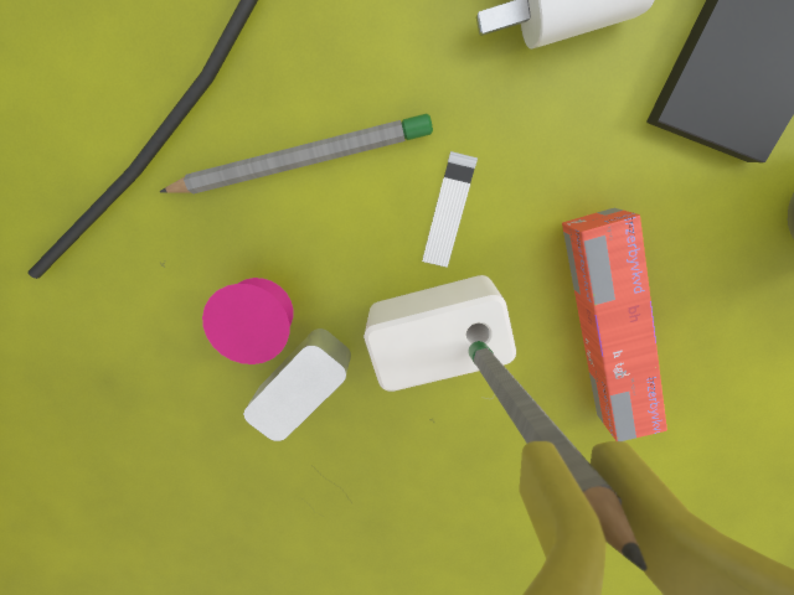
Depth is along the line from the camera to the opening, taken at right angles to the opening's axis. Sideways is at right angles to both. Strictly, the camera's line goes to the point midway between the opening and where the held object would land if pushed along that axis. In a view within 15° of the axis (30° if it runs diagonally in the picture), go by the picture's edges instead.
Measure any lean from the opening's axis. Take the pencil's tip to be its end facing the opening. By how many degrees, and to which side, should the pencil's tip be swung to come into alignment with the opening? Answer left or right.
5 degrees, right
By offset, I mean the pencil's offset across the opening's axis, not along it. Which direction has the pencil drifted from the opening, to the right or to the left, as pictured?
It has drifted to the left.
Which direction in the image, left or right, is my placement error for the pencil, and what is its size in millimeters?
Left, 2.1 mm
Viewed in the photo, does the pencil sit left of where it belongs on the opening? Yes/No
Yes
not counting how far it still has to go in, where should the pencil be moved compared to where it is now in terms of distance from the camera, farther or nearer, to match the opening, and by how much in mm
nearer, 4.4 mm
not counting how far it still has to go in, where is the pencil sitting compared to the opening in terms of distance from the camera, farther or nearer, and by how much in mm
farther, 4.4 mm
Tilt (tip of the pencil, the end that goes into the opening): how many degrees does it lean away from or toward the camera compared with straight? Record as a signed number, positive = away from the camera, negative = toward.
10°
